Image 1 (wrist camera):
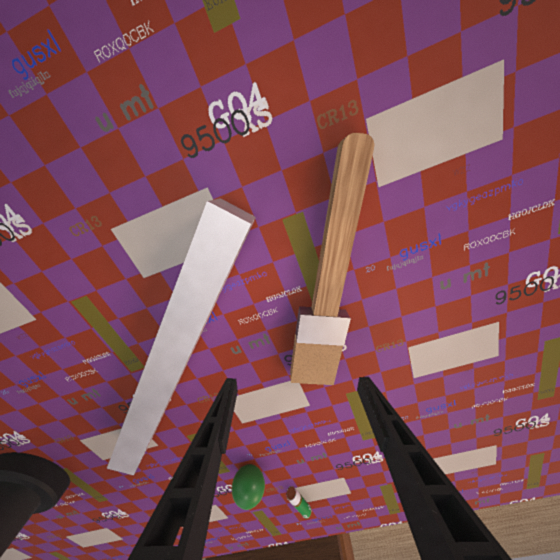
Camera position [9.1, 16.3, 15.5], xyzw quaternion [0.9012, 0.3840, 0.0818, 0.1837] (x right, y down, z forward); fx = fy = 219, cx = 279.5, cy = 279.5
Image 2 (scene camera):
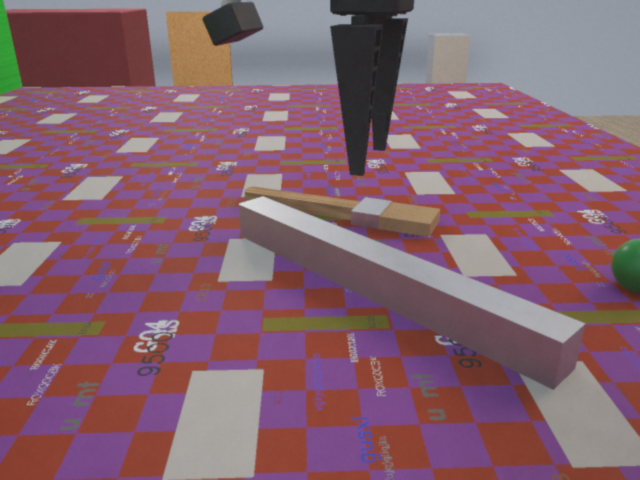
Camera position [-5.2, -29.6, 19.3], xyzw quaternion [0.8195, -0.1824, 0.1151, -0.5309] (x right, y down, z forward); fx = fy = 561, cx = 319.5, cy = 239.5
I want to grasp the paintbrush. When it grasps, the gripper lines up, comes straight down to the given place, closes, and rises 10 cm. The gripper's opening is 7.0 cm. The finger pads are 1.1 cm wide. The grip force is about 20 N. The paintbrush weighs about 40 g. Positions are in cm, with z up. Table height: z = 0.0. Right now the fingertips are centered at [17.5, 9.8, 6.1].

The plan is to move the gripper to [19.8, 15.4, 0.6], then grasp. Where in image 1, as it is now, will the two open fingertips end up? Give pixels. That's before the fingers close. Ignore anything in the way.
[320, 303] and [410, 302]

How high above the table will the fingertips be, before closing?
0.6 cm

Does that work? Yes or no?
No

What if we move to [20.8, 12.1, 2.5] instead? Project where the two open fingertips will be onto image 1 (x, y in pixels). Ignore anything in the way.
[299, 351] and [392, 350]

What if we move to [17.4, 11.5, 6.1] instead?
[257, 368] and [382, 366]
